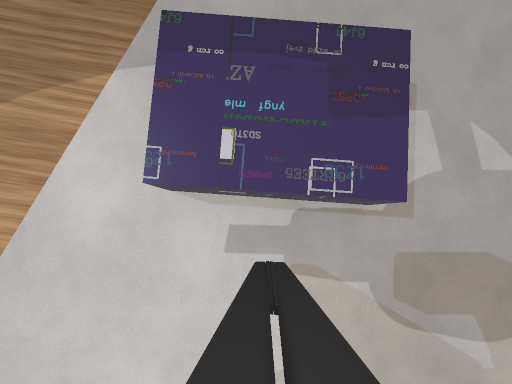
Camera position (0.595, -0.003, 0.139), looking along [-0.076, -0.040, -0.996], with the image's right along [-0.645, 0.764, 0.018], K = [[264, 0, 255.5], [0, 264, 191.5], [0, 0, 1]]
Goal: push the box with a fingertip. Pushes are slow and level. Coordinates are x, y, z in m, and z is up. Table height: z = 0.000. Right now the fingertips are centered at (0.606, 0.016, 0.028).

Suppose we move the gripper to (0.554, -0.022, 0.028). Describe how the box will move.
It slides along with almost no turn.

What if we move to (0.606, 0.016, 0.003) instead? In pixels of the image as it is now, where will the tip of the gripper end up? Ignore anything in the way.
(266, 255)
